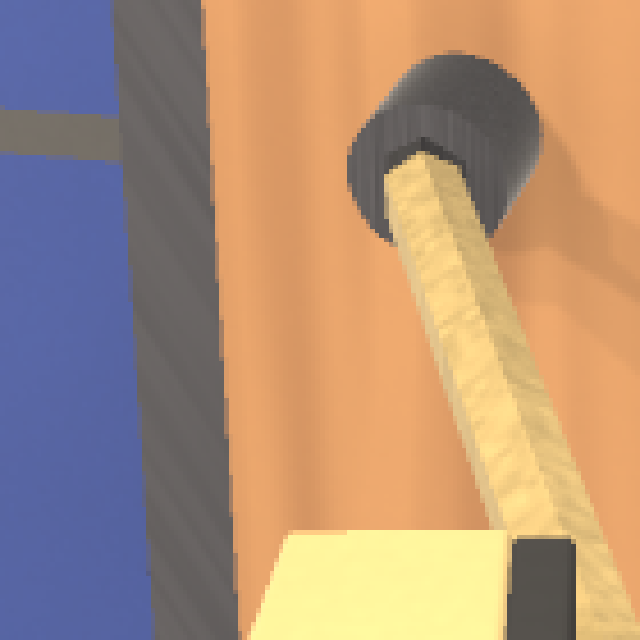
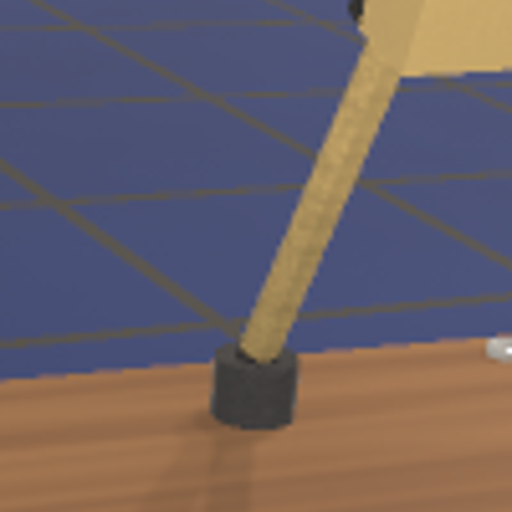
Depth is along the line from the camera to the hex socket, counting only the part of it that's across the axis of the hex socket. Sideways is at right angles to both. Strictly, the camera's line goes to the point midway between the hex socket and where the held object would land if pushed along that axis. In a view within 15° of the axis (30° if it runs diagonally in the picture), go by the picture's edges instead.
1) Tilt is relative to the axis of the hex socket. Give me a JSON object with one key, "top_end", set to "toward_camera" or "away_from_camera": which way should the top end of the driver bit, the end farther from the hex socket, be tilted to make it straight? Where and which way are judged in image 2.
{"top_end": "away_from_camera"}
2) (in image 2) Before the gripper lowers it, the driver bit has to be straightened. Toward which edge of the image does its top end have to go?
Left
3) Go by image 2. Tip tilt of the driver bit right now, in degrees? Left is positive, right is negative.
+12°
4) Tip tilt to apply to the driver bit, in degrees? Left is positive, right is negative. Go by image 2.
-12°
